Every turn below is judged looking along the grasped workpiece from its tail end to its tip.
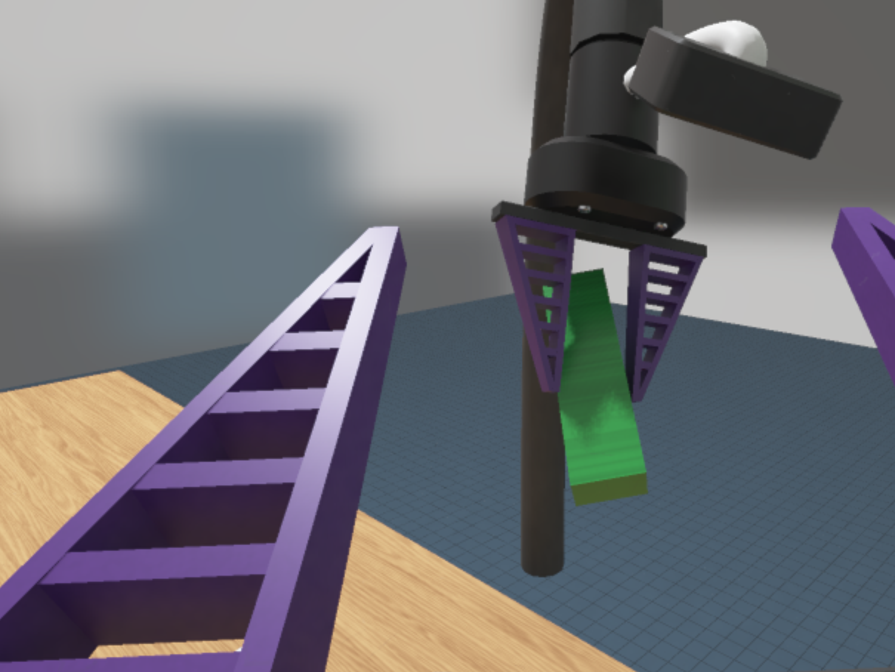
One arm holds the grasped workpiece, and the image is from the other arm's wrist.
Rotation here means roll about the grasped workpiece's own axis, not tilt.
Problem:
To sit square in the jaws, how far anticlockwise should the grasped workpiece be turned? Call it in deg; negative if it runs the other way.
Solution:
30
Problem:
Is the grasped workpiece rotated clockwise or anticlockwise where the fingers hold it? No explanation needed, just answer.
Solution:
Clockwise
